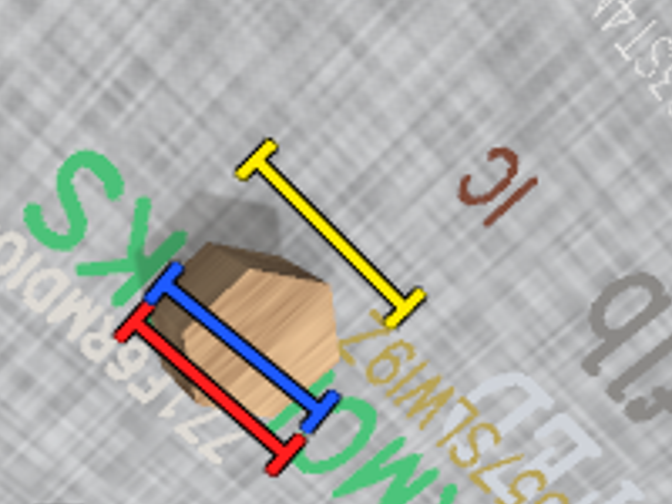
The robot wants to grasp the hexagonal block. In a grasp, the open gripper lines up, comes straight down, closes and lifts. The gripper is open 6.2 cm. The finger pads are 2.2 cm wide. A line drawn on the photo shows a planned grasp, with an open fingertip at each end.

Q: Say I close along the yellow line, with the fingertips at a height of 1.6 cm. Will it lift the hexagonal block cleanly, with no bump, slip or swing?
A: No.
